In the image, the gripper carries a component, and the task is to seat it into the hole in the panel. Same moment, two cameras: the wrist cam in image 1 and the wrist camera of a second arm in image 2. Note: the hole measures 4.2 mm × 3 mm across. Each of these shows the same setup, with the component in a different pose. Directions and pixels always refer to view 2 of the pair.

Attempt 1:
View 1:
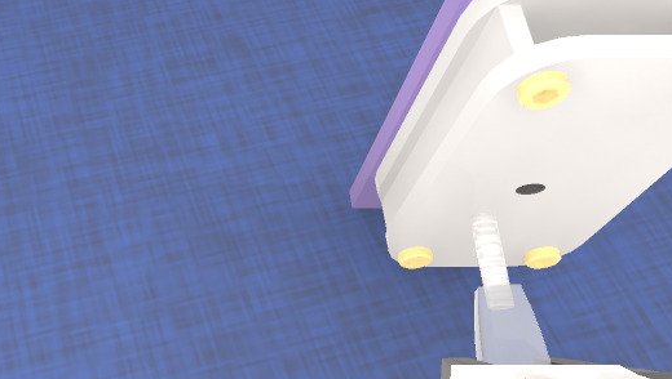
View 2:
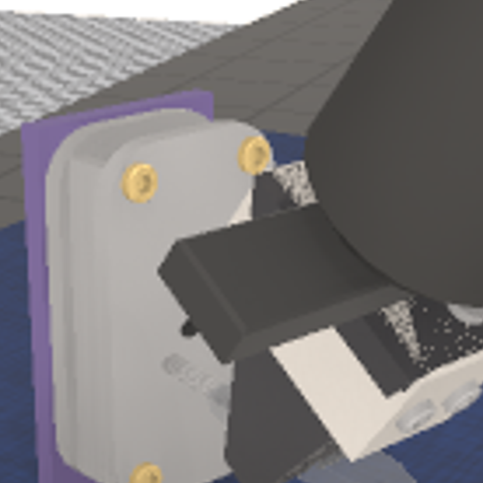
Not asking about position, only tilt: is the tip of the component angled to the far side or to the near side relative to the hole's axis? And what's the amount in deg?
4° to the near side

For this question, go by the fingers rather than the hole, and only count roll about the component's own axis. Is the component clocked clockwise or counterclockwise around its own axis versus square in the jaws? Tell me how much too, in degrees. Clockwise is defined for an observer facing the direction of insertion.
12° counterclockwise

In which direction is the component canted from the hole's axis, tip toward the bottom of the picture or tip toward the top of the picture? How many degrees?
5° up
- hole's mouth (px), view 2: (191, 327)
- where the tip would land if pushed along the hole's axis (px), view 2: (157, 356)

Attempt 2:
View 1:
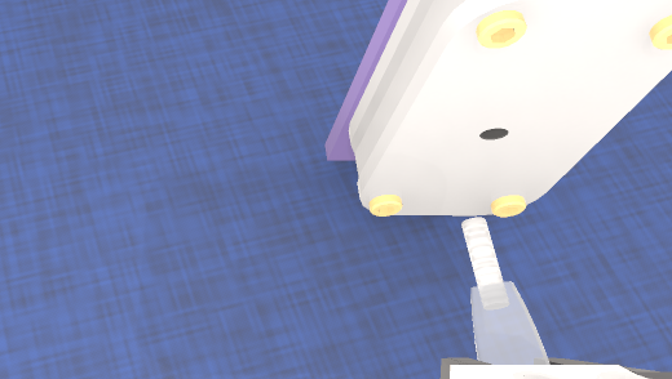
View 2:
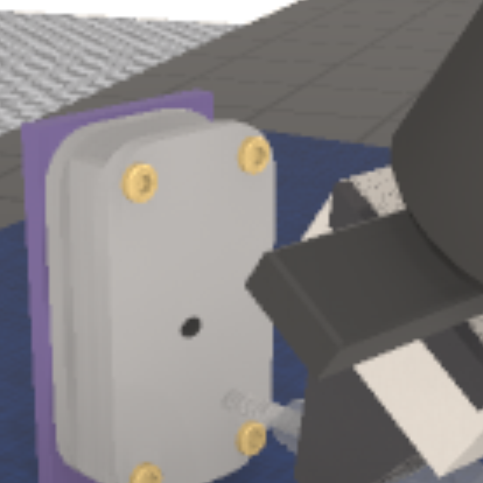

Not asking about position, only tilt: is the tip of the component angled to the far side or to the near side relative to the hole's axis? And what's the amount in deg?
2° to the far side

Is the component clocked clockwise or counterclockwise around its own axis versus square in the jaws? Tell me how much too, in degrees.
23° counterclockwise

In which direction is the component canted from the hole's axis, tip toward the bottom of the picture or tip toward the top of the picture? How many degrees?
3° down
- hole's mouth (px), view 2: (191, 327)
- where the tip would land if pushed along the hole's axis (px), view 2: (177, 375)

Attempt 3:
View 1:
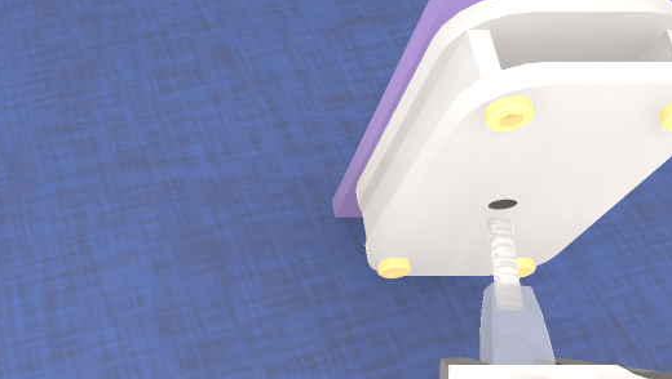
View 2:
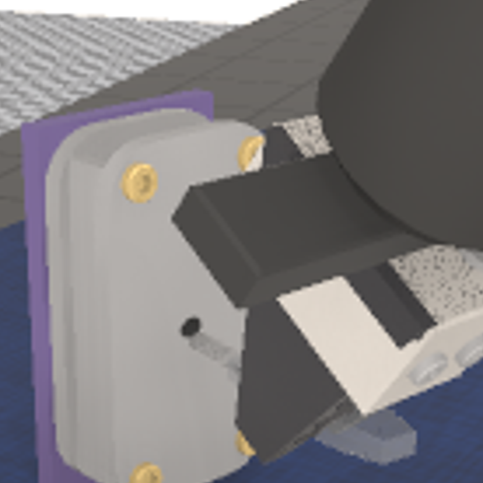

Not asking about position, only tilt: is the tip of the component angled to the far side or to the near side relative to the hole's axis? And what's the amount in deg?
7° to the far side

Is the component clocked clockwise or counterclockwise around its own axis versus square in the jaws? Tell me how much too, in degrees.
0°

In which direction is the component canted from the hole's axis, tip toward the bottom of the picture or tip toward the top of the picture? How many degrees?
4° up
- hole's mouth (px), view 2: (191, 327)
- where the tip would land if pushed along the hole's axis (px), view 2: (189, 337)
